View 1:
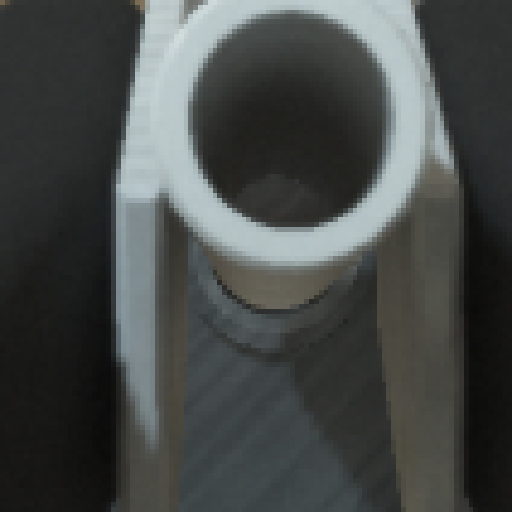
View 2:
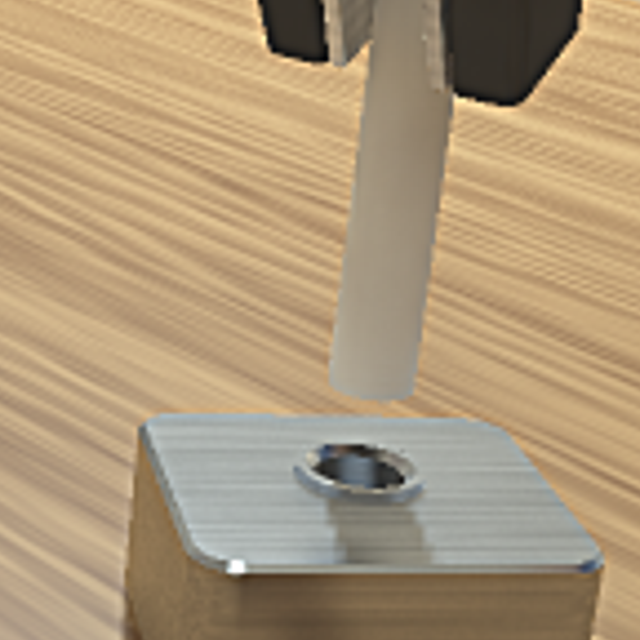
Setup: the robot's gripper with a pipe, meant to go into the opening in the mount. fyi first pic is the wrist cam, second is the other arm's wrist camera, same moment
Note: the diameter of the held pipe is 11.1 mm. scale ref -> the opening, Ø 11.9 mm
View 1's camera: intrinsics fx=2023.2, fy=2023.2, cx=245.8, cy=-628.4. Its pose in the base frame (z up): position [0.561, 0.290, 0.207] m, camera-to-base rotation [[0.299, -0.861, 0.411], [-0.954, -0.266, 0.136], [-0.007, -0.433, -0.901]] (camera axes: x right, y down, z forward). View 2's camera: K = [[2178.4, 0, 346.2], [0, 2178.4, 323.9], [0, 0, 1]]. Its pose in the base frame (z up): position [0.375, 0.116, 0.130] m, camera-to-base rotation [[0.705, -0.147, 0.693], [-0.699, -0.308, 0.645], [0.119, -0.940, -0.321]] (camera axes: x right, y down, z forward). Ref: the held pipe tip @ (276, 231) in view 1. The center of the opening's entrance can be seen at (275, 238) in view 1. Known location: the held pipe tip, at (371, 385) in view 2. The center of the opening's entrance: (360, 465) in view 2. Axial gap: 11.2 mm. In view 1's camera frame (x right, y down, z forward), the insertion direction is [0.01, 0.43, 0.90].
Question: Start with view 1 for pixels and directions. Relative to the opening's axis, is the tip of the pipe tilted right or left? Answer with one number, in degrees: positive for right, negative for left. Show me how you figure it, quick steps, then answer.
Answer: Tip at (276, 231)
50 mm back along its center line: (282, 187)
If it were straight, that would be at (282, 187)
The difference has a component of 0.5 px right
At about 17.71 px/mm, that's 0.5 / 17.71 = 0.0 mm
Its top leans asin(0.0 / 50) = 0° that way
Answer: 0

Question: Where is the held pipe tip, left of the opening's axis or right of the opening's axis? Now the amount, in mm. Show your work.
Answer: Tip at (276, 231), opening at (275, 238)
Gap along the axis ≈ 11.2 mm
Pushed straight in, it lands at (275, 238)
Its miss has a component of 0.1 px left
Scale that way ≈ 11.94 px/mm
Offset = 0.1 / 11.94 = 0.0 mm
Answer: 0.0 mm
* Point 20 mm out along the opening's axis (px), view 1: (277, 225)
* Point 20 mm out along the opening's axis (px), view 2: (379, 320)
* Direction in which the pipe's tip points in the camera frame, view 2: [-0.12, 0.94, 0.32]
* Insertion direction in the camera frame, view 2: [-0.12, 0.94, 0.32]
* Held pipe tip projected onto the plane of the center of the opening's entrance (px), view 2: (360, 465)

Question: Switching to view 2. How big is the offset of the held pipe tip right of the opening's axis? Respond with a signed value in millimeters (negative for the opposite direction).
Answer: 0.0
